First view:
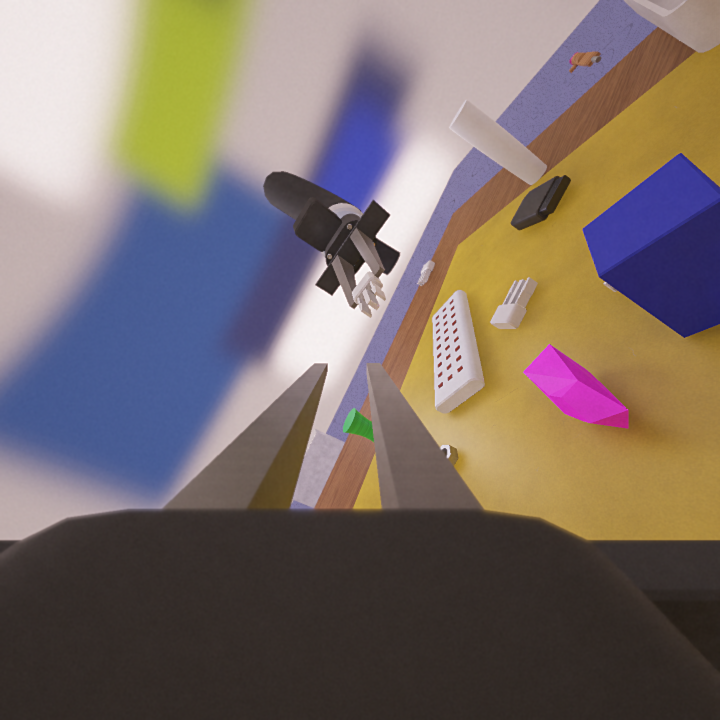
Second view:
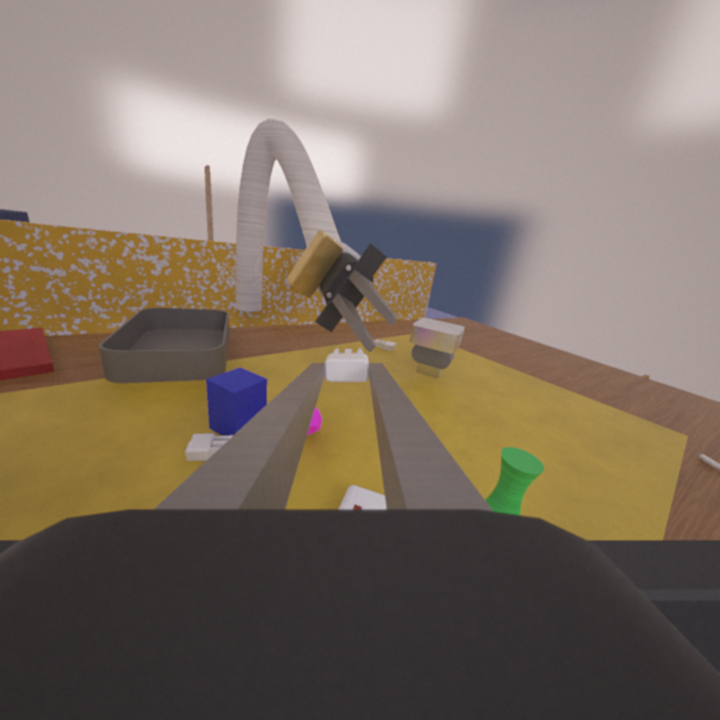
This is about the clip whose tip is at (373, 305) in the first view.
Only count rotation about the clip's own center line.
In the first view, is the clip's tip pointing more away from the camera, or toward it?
toward
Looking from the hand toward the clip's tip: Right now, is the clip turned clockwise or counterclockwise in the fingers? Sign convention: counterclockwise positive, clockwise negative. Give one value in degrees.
0
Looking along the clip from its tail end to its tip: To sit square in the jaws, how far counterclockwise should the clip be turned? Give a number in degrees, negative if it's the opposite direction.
0
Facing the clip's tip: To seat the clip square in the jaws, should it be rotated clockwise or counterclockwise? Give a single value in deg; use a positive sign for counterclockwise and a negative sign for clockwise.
0
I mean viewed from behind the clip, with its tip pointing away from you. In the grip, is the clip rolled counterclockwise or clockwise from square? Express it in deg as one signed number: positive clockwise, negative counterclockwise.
0
